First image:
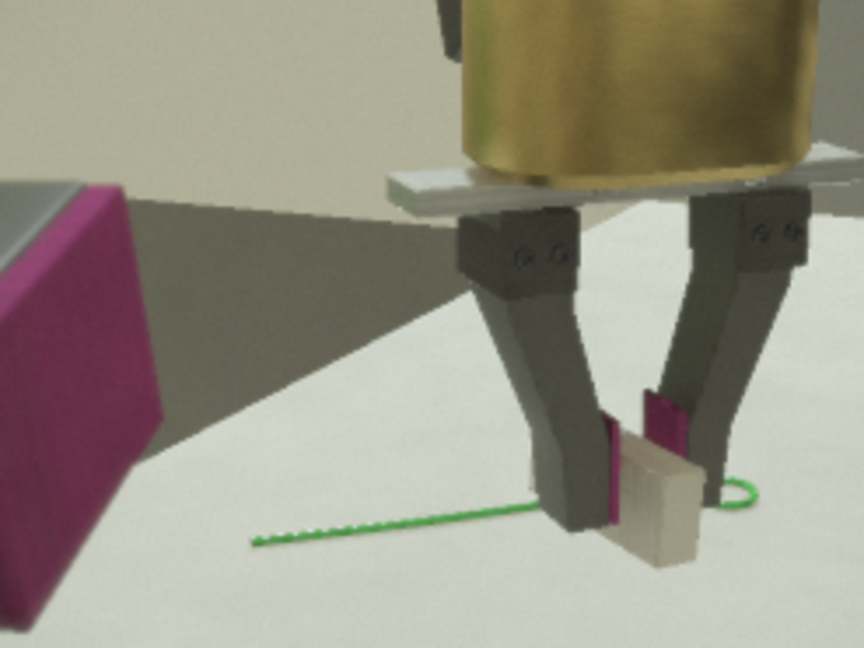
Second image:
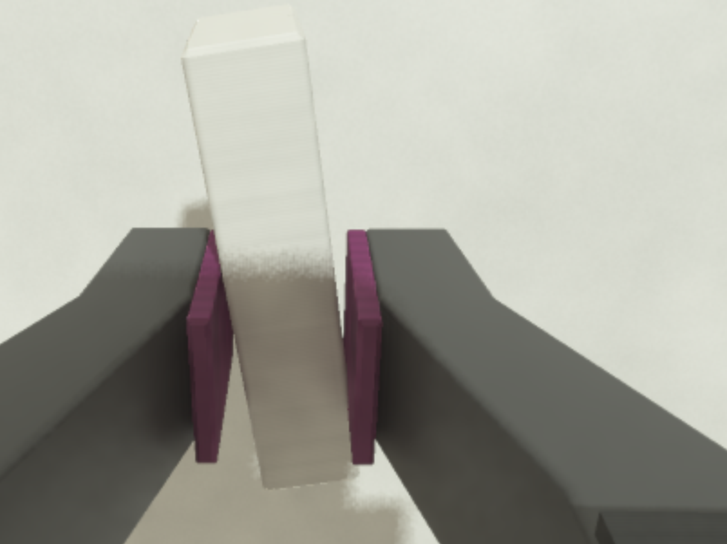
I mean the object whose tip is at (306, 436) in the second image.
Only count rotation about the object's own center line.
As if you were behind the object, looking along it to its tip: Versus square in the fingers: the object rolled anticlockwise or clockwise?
anticlockwise
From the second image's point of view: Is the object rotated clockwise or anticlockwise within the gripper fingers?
anticlockwise
